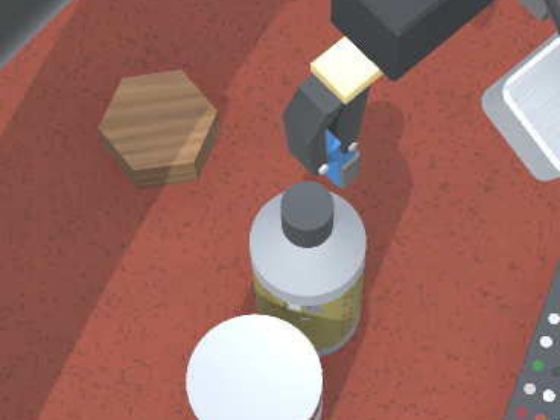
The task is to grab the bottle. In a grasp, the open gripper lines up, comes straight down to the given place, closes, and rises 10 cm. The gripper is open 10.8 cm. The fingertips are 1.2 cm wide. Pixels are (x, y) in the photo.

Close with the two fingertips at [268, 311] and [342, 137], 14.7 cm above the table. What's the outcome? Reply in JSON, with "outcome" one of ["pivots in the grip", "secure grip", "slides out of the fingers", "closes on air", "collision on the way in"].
{"outcome": "secure grip"}
